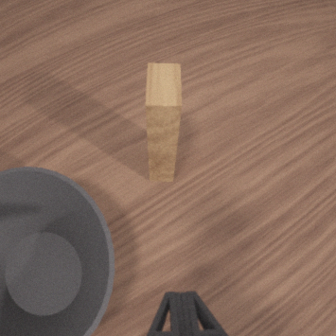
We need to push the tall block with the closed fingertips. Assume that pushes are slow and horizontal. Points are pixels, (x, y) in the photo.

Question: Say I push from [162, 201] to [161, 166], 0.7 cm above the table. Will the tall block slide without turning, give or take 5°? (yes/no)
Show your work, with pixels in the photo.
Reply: In the photo, it goes mostly up.
The center of mass is at [162, 131]. Projected to the push's height, it's at [161, 160].
The push's line passes through the center of mass.
Pushing up, through the center of mass, slides it with almost no turn.
Answer: yes
